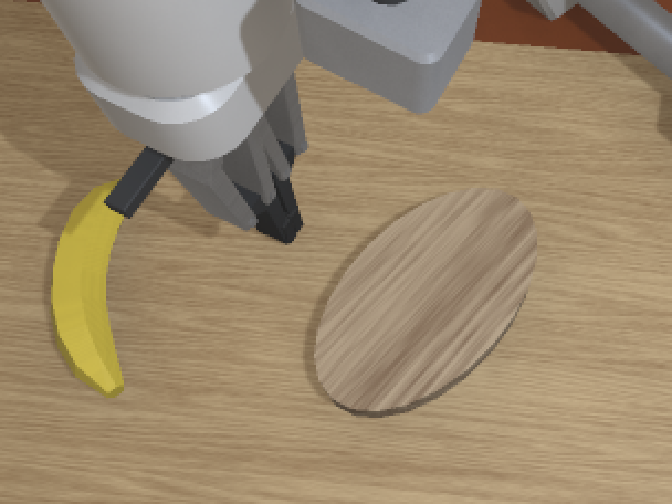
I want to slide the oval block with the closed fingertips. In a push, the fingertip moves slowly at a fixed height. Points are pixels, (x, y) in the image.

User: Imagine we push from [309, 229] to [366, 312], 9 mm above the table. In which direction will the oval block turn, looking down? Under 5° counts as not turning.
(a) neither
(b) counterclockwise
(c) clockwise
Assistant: b
